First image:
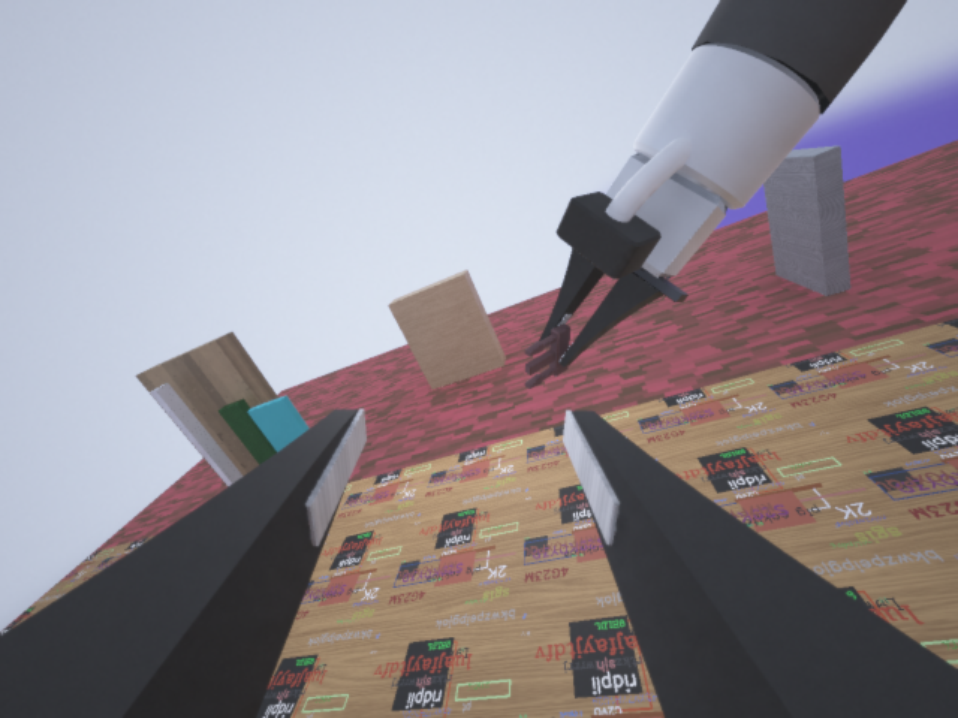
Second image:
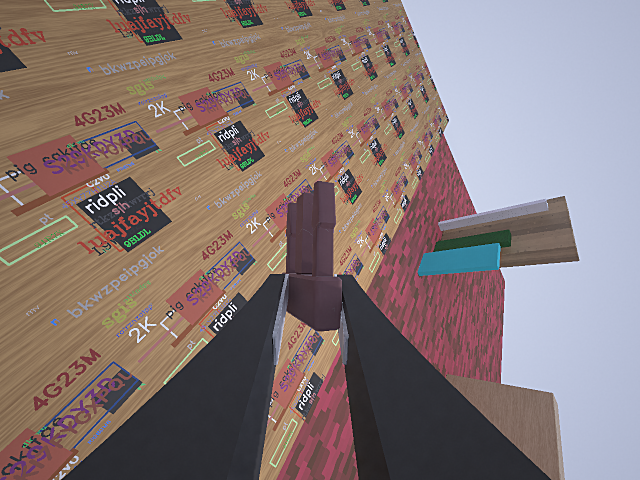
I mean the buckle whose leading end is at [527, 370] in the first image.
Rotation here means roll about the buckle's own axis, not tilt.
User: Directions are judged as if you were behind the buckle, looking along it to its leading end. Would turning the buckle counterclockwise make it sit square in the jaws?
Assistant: Yes
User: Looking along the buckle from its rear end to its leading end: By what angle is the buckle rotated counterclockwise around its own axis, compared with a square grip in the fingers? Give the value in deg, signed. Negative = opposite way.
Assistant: -21
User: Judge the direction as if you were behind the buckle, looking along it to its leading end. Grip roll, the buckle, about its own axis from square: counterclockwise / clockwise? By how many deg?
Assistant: 21° clockwise
